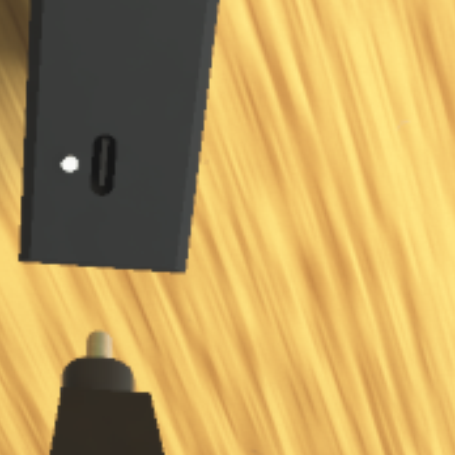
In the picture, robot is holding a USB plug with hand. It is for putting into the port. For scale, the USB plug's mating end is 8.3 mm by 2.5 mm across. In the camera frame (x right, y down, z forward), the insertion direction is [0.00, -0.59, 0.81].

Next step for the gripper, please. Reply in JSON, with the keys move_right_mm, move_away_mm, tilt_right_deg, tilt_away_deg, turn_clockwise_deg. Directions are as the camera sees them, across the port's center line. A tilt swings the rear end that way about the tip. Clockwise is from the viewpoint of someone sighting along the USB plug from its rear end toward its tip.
{"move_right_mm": 0.0, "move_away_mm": 0.1, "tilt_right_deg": 0, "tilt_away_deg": 0, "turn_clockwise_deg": 0}
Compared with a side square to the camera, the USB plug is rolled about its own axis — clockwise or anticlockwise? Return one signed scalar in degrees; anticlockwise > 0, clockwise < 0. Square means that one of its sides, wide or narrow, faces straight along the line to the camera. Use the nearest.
-2
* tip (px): (97, 361)
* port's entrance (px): (103, 165)
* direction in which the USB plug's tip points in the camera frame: [0.00, -0.59, 0.81]
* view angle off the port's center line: 28°
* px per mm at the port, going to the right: 7.8
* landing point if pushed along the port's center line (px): (103, 165)
